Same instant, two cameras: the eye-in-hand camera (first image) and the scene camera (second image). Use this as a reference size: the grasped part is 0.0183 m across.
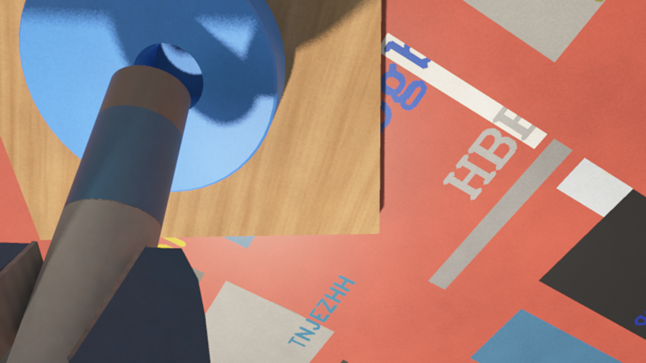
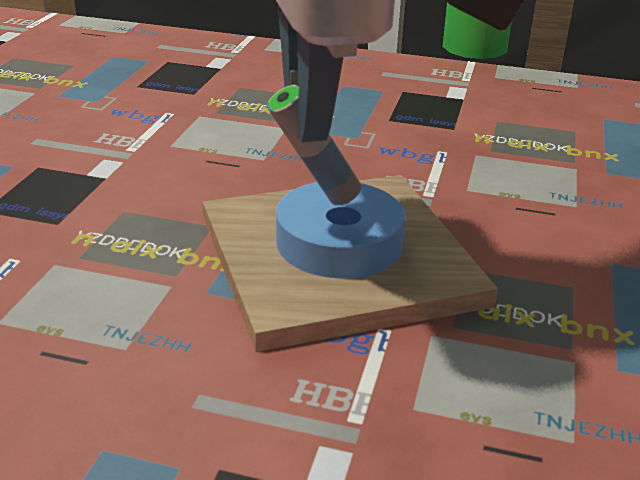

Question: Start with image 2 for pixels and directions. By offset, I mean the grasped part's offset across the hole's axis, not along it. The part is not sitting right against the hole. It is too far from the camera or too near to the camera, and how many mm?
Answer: Too near to the camera, by 0.8 mm.
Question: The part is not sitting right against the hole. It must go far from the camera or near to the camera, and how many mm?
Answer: Far from the camera, by 0.8 mm.
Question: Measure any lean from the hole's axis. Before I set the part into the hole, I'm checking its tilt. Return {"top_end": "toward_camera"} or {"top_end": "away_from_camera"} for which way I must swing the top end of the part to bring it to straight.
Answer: {"top_end": "away_from_camera"}
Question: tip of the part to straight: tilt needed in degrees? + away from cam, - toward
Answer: -12°
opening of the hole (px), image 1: [168, 79]
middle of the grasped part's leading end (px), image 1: [151, 92]
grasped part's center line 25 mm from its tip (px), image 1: [125, 181]
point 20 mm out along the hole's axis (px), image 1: [137, 101]
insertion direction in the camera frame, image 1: [0.04, -0.45, 0.89]
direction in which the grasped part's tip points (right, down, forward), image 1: [0.02, -0.84, 0.54]
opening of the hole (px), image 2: [343, 215]
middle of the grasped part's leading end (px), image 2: [345, 193]
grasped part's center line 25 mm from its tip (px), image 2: [323, 158]
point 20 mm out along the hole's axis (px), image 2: [345, 182]
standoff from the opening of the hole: 14.2 mm
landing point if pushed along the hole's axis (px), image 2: [344, 216]
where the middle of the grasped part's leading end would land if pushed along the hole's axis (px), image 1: [171, 78]
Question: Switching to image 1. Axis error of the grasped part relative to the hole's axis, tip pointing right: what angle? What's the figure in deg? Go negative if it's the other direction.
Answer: -1
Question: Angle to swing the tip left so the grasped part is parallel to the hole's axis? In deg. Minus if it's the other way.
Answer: -1
